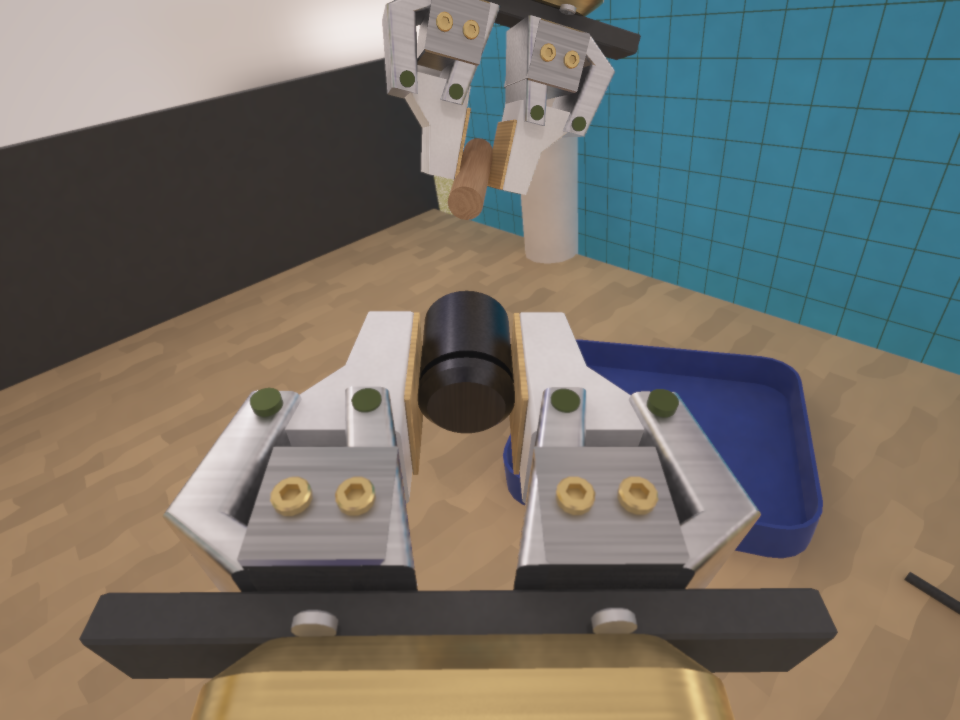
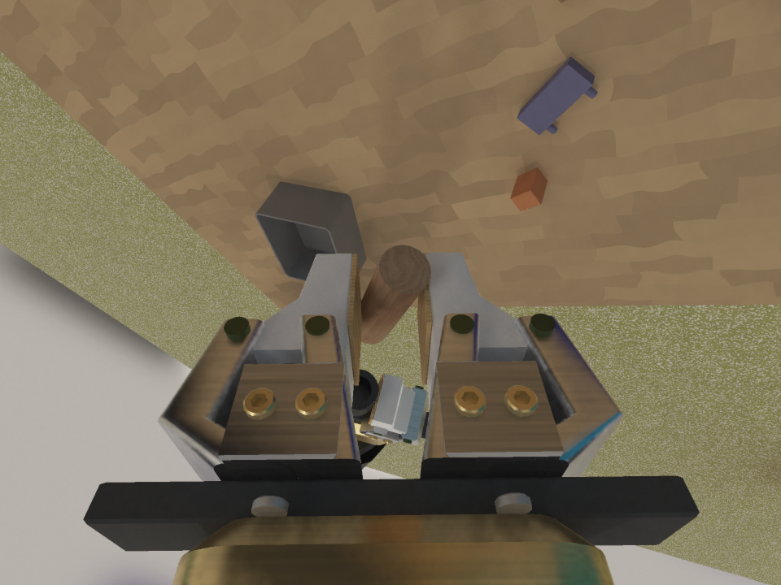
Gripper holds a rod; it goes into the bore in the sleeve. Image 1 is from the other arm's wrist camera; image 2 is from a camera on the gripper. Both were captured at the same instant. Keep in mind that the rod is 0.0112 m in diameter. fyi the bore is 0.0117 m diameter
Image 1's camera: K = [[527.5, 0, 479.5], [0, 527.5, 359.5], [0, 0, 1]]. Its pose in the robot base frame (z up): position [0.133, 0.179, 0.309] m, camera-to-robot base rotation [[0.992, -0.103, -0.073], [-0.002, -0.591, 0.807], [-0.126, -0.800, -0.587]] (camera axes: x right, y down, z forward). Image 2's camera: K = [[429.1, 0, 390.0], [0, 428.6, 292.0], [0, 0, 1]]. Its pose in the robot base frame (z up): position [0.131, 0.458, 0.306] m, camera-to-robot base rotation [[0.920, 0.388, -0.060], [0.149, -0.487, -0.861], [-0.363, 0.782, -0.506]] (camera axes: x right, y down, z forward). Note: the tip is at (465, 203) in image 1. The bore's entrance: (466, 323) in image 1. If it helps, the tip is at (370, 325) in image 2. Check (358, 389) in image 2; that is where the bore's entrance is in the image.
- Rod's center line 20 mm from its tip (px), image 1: (472, 177)
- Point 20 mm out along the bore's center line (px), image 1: (466, 270)
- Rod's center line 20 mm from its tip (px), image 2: (384, 302)
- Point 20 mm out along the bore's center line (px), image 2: (359, 380)
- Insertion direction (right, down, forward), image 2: [-0.10, 0.38, 0.92]
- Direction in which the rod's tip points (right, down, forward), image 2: [-0.22, 0.36, 0.91]
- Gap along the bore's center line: 67.8 mm
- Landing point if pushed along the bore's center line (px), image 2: (361, 372)
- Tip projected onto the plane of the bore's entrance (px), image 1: (463, 349)
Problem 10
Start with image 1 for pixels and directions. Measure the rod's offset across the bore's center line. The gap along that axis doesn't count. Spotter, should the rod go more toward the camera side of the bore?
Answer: Yes
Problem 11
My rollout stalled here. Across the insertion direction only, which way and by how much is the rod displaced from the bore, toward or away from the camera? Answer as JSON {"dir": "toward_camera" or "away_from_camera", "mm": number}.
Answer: {"dir": "away_from_camera", "mm": 7.5}
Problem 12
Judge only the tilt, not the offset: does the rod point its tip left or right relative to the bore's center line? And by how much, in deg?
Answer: 7° left
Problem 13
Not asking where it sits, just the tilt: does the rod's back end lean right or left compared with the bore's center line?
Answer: Right
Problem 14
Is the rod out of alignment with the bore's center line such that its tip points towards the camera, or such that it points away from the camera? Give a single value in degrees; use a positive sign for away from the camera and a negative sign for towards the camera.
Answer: -1
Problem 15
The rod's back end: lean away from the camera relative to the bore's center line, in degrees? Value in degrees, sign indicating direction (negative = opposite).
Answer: +1
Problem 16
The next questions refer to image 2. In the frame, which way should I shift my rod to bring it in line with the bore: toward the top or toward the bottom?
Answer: bottom
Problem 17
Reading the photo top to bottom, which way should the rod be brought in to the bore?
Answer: Toward the bottom
